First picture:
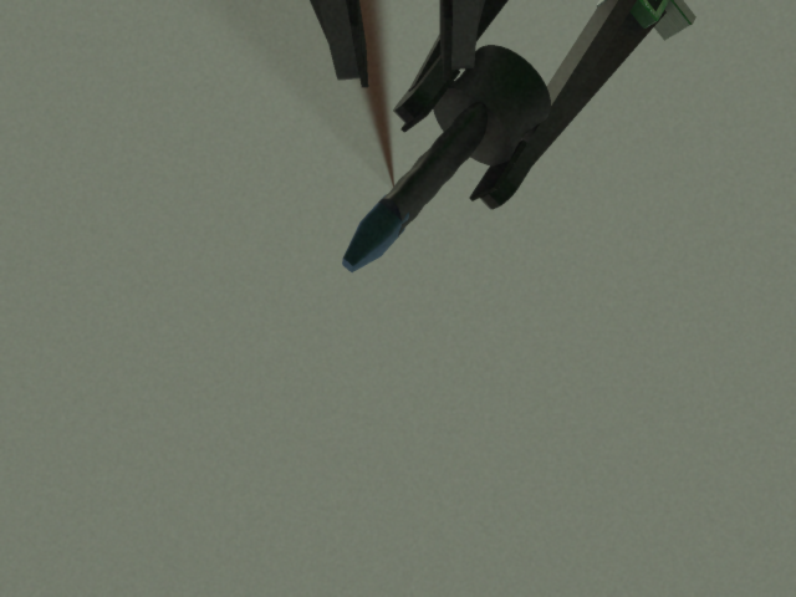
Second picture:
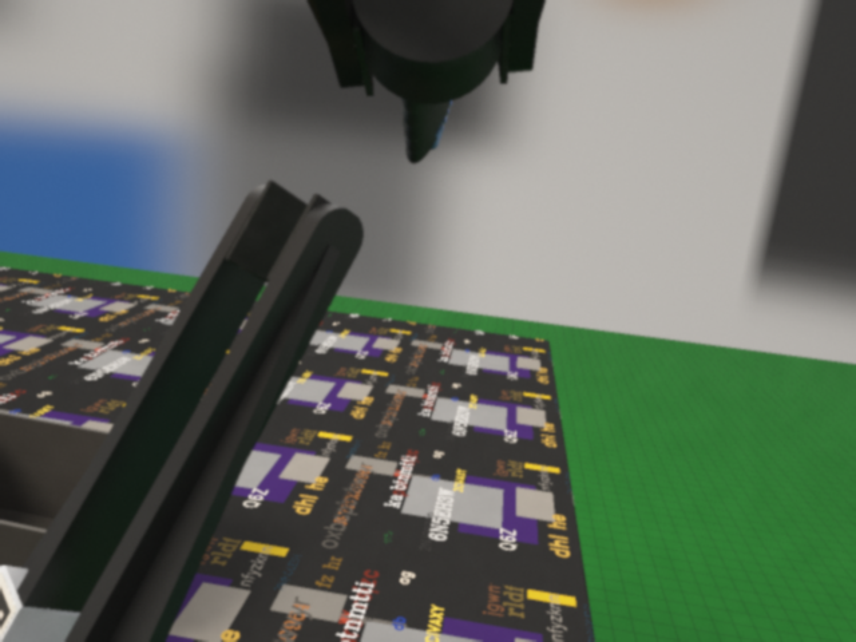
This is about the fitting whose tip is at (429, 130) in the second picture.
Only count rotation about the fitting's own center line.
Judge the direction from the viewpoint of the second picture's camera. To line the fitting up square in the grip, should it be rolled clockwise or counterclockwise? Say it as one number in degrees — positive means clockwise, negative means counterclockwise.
-21.1
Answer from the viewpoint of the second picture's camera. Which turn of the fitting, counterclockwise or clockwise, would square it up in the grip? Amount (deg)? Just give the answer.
21.1° counterclockwise
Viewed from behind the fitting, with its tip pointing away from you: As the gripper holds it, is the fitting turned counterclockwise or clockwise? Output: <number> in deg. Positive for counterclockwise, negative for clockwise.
-21.1
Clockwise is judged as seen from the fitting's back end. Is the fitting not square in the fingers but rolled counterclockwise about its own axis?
no
